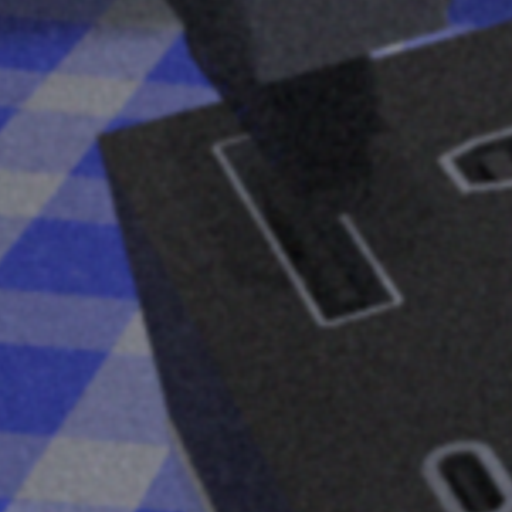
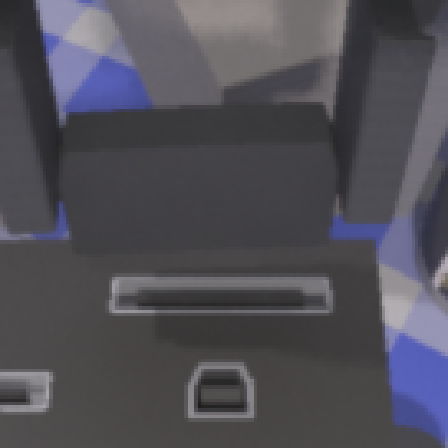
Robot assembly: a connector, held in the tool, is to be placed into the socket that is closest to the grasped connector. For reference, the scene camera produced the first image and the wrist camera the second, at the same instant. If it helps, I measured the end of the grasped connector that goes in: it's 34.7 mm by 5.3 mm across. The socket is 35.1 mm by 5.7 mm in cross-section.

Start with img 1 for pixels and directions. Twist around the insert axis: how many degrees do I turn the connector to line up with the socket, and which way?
2.1°, clockwise
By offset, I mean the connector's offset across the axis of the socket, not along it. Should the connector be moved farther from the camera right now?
Yes
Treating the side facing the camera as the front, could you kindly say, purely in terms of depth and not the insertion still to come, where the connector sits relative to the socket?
In front of it
